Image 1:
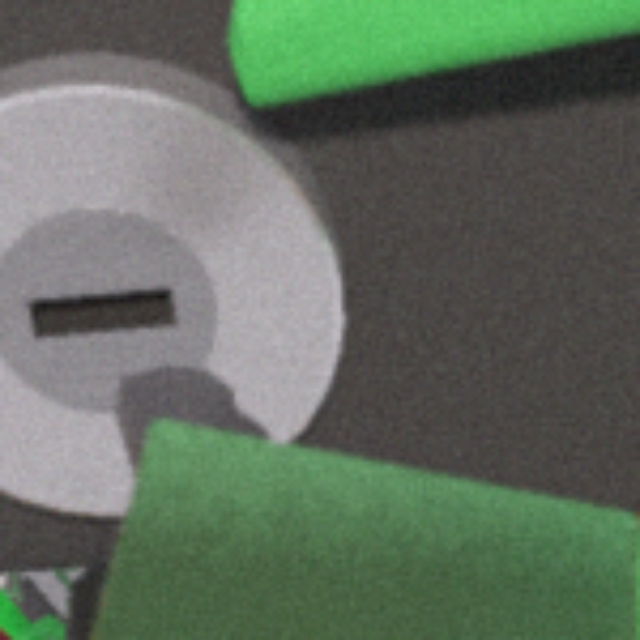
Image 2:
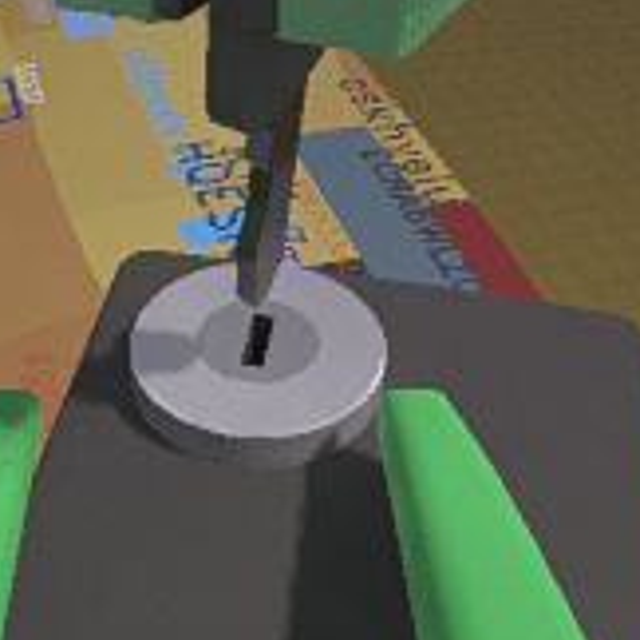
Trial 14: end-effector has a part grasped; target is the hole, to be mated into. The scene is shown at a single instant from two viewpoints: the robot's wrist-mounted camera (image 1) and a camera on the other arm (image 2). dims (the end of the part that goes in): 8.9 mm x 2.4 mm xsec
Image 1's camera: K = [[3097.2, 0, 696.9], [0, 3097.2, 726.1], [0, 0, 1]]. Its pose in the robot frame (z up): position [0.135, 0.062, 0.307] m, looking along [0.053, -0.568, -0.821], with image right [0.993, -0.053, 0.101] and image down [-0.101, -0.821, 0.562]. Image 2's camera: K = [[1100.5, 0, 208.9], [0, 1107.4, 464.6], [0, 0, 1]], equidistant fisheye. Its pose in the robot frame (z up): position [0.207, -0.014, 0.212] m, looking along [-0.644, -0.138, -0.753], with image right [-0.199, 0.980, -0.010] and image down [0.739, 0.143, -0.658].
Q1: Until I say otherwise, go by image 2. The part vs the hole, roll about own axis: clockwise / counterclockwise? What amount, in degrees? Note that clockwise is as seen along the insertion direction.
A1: clockwise, 16 deg

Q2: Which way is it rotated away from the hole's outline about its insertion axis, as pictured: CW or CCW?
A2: CW

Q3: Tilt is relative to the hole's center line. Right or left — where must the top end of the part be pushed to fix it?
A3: It must be pushed to the left.

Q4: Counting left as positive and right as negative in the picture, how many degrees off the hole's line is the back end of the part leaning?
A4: -3°

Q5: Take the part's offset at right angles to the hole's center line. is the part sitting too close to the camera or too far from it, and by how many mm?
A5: too close to the camera, 6 mm

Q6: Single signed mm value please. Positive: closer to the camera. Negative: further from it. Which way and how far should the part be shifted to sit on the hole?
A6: -6

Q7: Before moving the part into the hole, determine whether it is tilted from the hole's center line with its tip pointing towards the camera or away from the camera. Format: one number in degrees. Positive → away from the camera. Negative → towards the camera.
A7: 11

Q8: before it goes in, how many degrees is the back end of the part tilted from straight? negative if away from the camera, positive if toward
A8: +11°
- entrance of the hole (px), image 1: (102, 312)
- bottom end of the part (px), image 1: (183, 385)
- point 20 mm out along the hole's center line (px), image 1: (83, 464)
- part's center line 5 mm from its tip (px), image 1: (194, 415)
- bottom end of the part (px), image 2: (253, 296)
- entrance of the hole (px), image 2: (258, 340)
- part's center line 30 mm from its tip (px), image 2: (277, 85)
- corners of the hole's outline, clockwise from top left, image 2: (253, 313), (275, 316), (263, 368), (239, 364)
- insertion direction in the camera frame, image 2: [0.01, 0.66, 0.75]
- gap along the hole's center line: 12 mm
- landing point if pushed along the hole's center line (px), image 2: (251, 372)
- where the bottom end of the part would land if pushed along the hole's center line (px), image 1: (190, 301)
